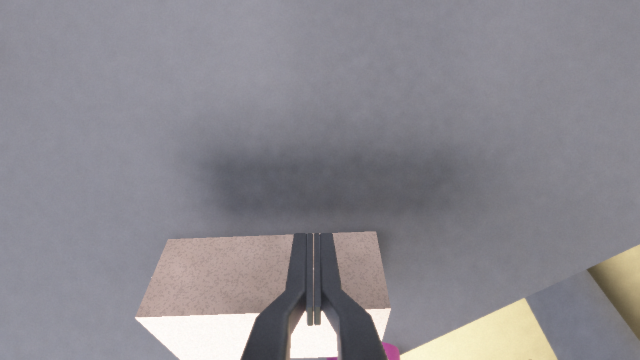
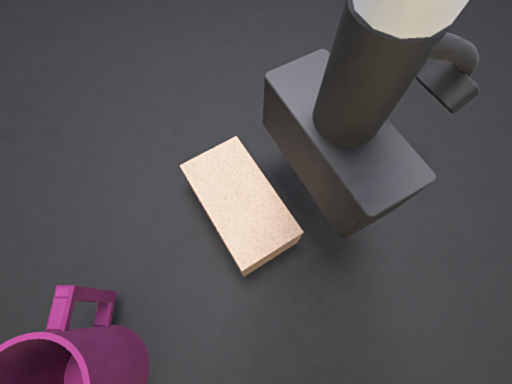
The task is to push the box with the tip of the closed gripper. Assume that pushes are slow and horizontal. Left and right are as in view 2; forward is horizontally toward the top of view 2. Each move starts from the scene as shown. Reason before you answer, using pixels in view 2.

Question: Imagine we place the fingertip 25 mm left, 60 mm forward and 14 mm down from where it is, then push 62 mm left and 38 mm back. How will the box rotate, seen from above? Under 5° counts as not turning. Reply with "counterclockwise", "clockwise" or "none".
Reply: Center of mass: (239, 205)
Path: (283, 141) to (225, 173)
Looking along the push, its line passes 39 mm right of the center of mass.
Pushing on the right turns it counterclockwise.
Answer: counterclockwise

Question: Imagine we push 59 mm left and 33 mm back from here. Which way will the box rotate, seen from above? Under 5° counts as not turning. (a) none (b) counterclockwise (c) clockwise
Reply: Center of mass: (239, 205)
Path: (313, 186) to (251, 219)
Looking along the push, its line passes 22 mm left of the center of mass.
Pushing on the left turns it clockwise.
Answer: c

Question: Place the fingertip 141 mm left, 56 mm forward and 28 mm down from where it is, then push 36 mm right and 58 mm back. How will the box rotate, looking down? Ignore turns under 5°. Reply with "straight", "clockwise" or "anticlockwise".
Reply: Center of mass: (239, 205)
Path: (179, 150) to (208, 198)
Looking along the push, its line passes 22 mm right of the center of mass.
Pushing on the right turns it counterclockwise.
Answer: anticlockwise
